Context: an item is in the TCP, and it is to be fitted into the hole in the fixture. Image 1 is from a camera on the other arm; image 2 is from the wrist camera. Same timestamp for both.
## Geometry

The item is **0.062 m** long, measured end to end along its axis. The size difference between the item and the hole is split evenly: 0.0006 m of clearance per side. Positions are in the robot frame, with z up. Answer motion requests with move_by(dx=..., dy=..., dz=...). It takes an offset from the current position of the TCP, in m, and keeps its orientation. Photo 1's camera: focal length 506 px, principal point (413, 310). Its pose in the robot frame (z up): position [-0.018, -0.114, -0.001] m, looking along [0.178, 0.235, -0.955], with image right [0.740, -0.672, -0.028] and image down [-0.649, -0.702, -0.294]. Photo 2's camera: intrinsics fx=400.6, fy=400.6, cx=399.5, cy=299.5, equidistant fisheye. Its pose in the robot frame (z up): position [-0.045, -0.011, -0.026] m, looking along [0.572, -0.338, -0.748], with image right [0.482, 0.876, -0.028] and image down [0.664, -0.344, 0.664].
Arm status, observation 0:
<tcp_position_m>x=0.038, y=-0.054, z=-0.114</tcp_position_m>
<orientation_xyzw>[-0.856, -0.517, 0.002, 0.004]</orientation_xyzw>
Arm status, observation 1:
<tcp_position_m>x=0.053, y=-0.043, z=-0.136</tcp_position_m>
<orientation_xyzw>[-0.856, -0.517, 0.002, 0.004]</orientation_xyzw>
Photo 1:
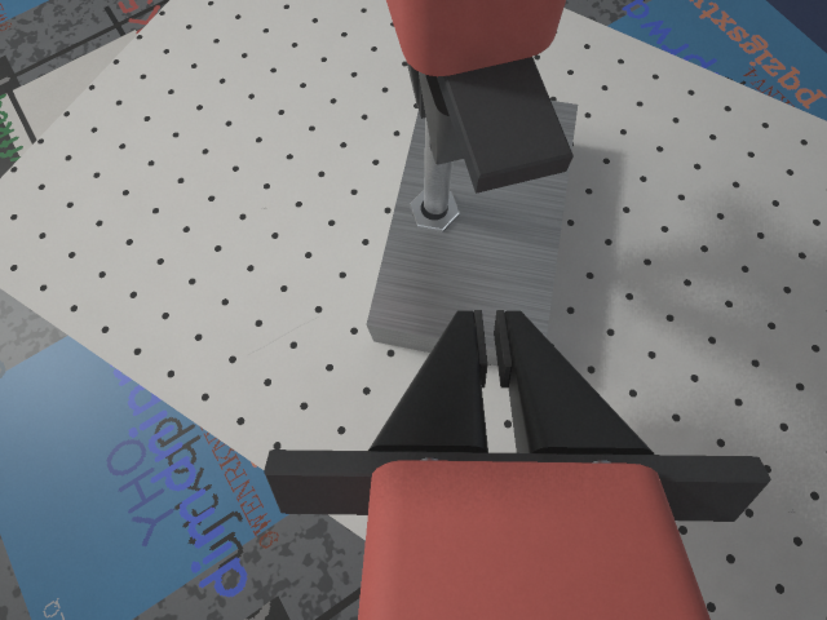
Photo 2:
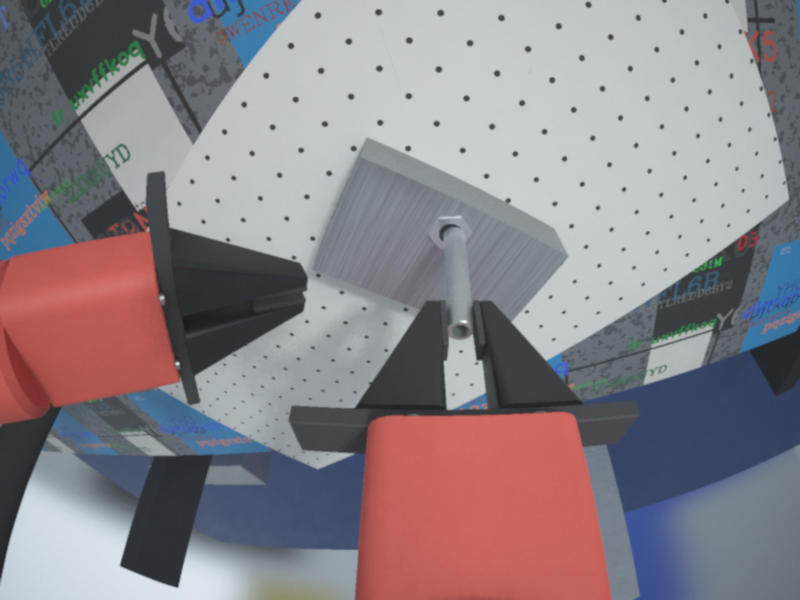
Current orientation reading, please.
[-0.856, -0.517, 0.002, 0.004]
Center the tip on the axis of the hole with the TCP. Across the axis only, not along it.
move_by(dx=-0.002, dy=-0.001, dz=0.000)
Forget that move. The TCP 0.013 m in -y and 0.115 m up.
move_by(dx=0.000, dy=-0.013, dz=0.115)
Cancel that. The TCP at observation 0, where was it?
x=0.038, y=-0.054, z=-0.114
